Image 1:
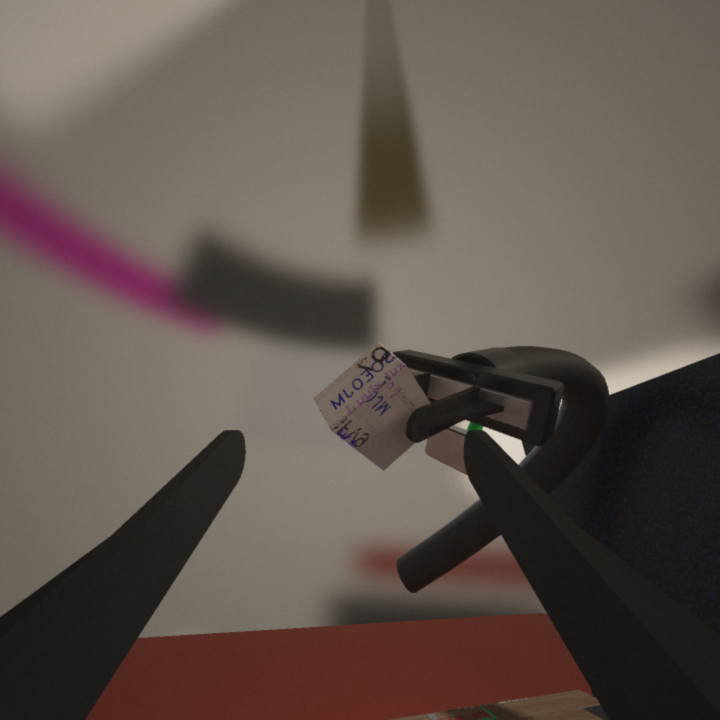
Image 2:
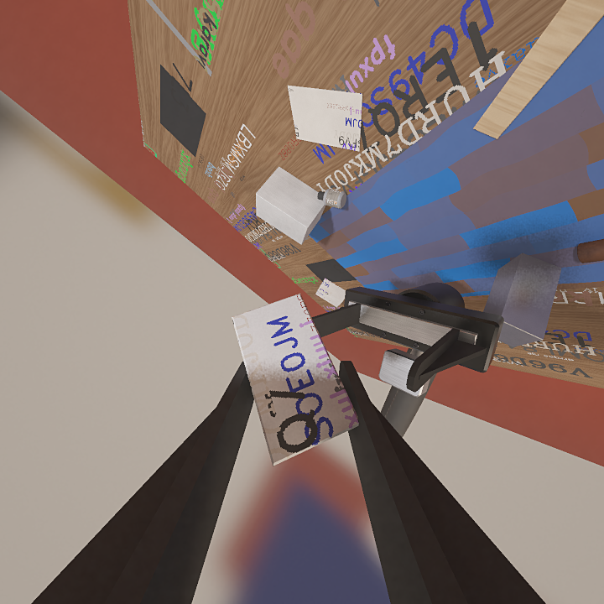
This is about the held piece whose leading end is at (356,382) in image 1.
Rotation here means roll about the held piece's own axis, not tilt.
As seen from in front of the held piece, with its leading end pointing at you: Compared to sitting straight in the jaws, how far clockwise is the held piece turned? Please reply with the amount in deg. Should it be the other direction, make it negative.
22

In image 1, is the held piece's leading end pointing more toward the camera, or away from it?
toward

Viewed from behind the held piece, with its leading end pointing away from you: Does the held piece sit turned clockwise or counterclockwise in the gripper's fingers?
counterclockwise

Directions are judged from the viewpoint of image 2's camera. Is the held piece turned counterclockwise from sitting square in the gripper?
yes

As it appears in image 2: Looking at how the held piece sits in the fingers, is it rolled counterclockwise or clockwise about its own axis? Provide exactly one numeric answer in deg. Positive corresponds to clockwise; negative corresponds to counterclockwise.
-22
